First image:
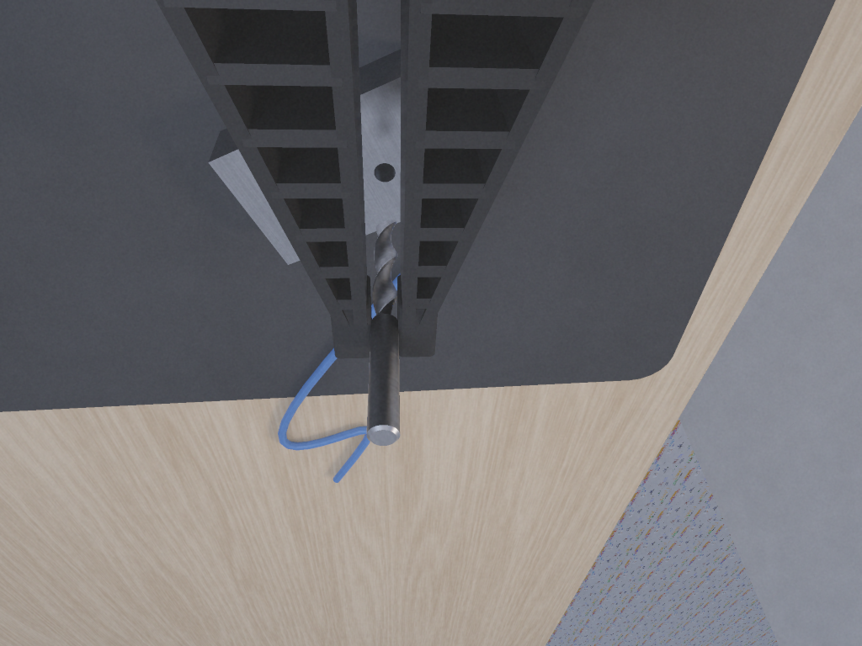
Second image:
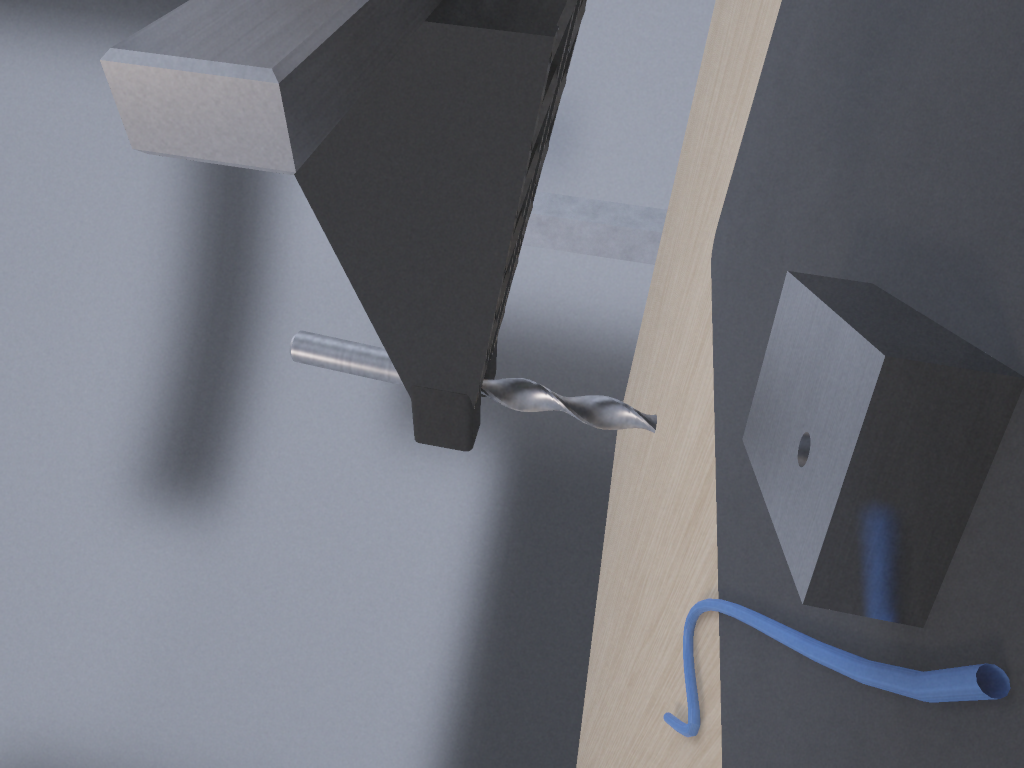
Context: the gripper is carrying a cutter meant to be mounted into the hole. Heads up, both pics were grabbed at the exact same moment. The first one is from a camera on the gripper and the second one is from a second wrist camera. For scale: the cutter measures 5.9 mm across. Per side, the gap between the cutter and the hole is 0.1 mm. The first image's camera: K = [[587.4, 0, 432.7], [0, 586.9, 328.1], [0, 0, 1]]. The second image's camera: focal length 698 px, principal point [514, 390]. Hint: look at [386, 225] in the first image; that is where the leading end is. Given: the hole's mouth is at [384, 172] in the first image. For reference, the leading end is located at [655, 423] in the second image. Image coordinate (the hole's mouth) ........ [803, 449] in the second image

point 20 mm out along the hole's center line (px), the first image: [385, 212]
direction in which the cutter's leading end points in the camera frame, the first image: [-0.05, -0.69, 0.72]
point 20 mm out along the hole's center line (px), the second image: [687, 429]
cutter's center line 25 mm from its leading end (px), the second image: [516, 393]
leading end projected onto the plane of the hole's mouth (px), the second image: [803, 449]
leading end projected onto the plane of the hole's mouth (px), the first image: [384, 172]
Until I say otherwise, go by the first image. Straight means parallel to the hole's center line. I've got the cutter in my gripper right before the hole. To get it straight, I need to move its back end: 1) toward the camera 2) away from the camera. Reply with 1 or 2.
2
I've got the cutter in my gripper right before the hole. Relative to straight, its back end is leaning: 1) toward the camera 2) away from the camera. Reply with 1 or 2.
1
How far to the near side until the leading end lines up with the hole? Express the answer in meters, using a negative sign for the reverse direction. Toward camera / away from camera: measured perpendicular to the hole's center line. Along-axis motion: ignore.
0.0000
